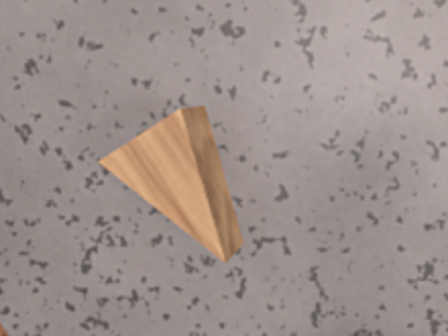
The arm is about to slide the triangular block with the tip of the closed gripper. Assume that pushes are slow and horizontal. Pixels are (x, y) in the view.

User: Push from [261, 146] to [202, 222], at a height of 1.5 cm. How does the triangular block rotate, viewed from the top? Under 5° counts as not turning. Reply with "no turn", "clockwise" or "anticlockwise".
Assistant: clockwise
